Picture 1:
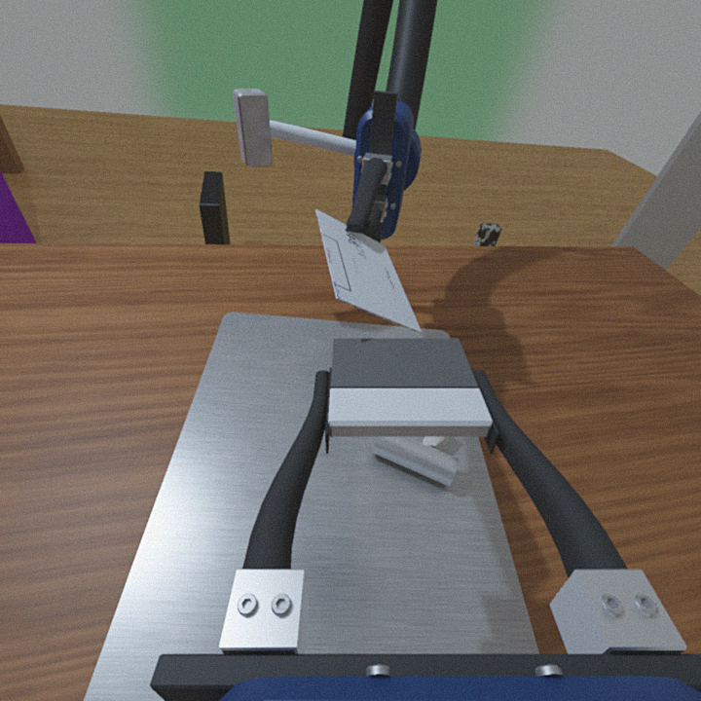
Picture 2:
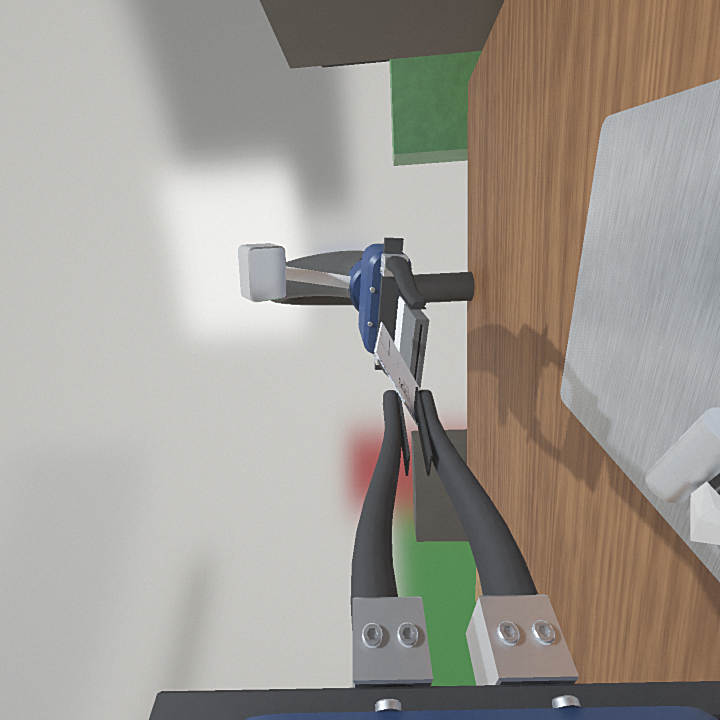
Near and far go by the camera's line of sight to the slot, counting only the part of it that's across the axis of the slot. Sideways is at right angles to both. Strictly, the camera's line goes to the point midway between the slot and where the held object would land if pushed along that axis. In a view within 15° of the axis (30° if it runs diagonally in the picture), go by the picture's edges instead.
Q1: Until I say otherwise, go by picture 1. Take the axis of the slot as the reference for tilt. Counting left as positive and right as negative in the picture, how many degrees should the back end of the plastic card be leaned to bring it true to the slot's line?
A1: -8°
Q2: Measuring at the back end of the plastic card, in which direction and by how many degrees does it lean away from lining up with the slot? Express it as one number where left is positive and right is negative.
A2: +8°
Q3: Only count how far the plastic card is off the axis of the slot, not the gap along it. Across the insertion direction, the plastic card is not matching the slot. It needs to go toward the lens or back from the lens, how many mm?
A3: Back from the lens, 13.1 mm.
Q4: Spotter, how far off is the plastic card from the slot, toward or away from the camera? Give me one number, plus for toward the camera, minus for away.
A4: +13.1 mm
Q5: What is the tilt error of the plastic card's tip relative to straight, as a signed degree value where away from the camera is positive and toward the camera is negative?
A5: +13°
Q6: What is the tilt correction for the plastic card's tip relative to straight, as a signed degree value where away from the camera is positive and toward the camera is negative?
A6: -13°
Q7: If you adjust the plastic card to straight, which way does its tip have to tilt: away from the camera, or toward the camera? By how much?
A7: Toward the camera, 13 degrees
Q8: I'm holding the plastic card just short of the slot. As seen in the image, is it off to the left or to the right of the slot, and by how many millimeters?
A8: To the left, 4.5 mm
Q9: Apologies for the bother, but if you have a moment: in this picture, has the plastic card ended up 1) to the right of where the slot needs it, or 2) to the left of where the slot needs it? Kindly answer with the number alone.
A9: 2
